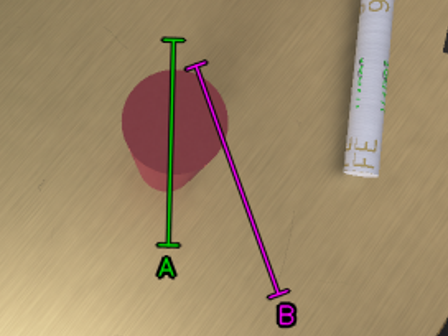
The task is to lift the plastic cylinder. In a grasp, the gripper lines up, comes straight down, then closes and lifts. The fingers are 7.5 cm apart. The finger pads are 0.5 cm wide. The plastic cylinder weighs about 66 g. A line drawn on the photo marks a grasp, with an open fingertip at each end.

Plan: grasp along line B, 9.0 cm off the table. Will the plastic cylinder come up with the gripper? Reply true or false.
false
